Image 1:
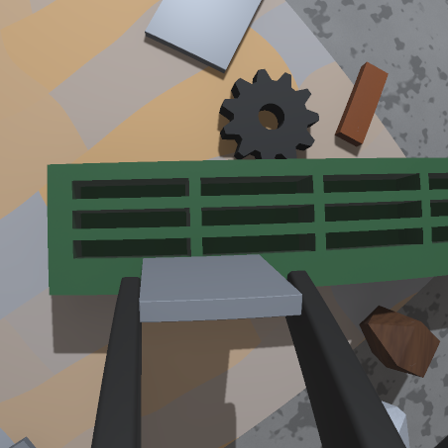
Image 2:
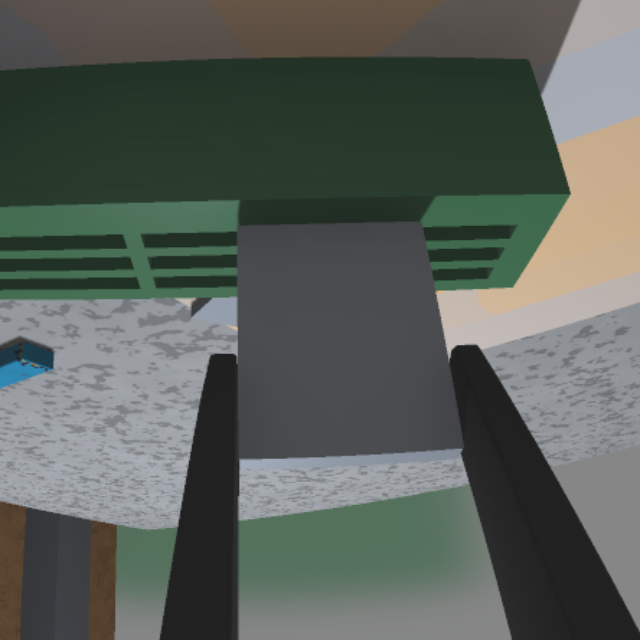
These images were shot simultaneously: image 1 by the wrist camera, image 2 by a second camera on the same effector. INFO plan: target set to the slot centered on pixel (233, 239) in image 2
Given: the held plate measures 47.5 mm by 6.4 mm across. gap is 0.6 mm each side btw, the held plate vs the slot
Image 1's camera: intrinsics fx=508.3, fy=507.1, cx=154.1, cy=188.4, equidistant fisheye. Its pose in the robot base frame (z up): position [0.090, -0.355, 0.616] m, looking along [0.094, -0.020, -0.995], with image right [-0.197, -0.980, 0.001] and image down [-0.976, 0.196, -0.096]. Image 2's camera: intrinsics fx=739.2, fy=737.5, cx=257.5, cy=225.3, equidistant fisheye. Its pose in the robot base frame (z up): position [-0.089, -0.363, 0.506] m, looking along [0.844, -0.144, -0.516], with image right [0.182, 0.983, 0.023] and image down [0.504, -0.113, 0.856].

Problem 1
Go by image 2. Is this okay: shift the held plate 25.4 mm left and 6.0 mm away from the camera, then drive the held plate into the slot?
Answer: No. Tilt the held plate's rear end 9° away from the camera, pivoting on its leading end. Then make that move, and guide it straight in.

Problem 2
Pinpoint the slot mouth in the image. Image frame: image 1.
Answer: (260, 244)

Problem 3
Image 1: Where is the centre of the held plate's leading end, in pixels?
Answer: (201, 264)

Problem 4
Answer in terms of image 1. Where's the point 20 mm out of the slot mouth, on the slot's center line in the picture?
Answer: (271, 245)

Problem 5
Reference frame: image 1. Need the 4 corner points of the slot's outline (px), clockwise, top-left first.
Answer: (202, 237), (315, 233), (315, 251), (202, 256)

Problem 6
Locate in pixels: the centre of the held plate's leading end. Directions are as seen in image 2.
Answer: (329, 230)

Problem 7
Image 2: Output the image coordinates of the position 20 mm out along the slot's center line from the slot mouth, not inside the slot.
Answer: (233, 307)

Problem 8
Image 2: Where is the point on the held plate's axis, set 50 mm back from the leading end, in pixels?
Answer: (347, 406)

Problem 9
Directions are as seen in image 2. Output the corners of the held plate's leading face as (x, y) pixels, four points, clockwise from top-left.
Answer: (236, 225), (421, 220), (417, 236), (237, 241)

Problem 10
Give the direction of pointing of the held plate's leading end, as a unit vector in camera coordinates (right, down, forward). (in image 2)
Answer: [-0.02, -0.76, 0.64]

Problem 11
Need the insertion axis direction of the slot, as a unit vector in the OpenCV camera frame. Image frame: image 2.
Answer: [-0.02, -0.86, 0.52]

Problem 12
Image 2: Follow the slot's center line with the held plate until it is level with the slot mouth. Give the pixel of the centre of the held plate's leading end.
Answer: (328, 223)

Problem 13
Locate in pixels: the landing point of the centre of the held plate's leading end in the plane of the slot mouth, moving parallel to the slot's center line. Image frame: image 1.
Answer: (201, 263)
